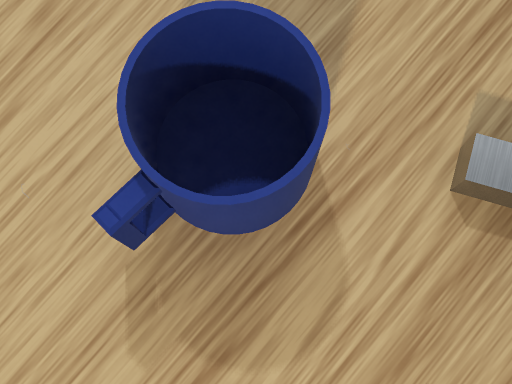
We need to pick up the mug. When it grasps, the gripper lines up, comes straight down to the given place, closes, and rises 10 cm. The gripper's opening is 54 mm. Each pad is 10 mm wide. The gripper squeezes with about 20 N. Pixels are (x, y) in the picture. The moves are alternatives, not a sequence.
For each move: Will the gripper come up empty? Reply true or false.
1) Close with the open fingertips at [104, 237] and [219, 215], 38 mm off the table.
true
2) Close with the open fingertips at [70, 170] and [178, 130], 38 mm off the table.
false
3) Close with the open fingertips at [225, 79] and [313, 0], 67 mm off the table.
false
